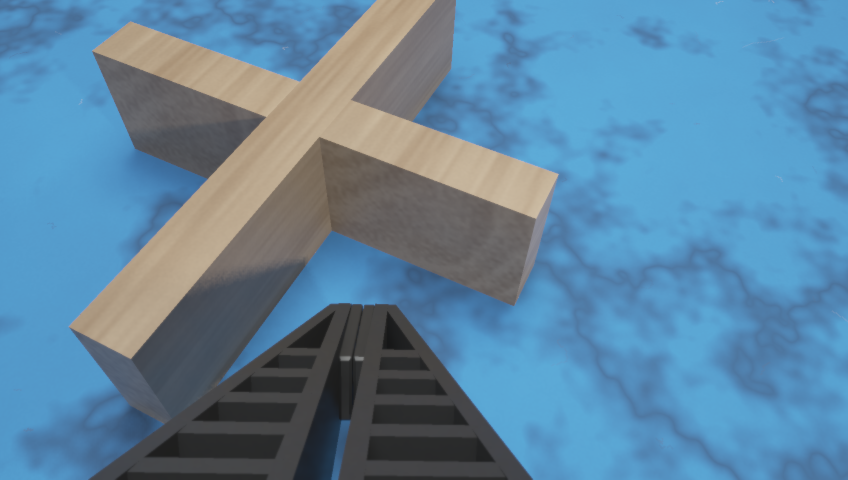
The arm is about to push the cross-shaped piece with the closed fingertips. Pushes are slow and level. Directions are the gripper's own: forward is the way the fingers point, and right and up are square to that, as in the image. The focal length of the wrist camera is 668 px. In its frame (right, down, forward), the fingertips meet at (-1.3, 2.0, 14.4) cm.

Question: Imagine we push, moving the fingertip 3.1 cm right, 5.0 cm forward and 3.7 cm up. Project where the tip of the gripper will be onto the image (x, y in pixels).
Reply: (490, 133)

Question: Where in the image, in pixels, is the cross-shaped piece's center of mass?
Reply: (316, 159)

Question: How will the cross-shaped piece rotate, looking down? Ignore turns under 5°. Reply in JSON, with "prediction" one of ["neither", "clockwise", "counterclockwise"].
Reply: {"prediction": "counterclockwise"}

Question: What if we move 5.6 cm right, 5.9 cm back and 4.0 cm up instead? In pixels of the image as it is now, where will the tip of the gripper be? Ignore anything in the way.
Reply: (814, 230)
